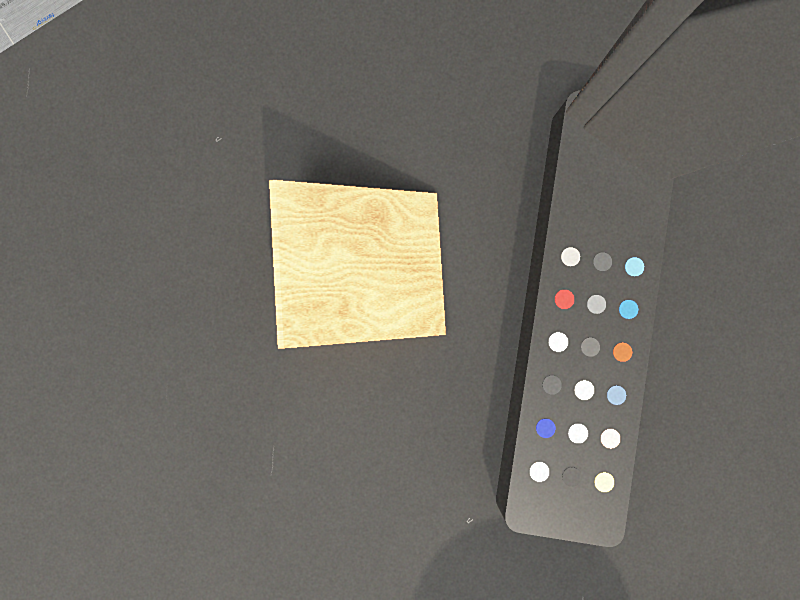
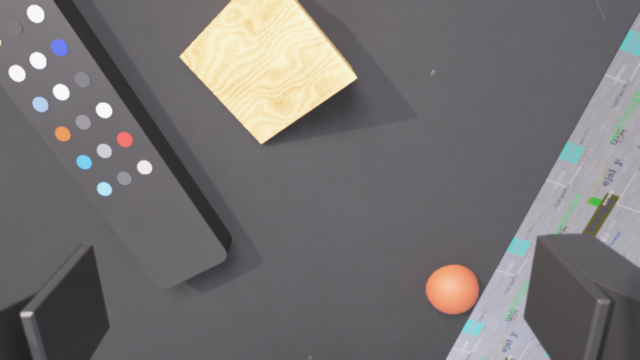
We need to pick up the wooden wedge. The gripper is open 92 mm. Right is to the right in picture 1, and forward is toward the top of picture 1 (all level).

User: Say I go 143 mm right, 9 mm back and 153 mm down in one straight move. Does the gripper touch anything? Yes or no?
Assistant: Yes
